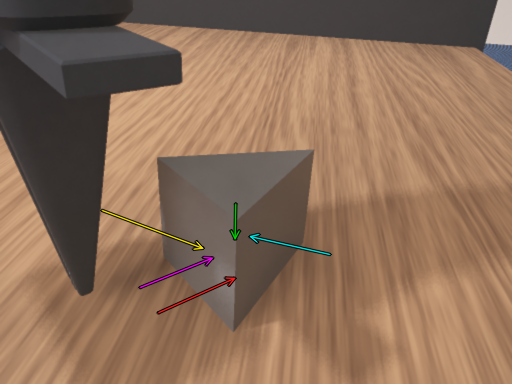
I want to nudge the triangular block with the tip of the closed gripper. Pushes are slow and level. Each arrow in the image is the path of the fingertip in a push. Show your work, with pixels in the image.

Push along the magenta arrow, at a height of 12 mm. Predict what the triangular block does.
Center of mass: [236, 225]
Path: [139, 287] to [212, 258]
The line of the push goes through the center of mass.
That leaves almost no lever to turn it.
Answer: It slides along with almost no turn.
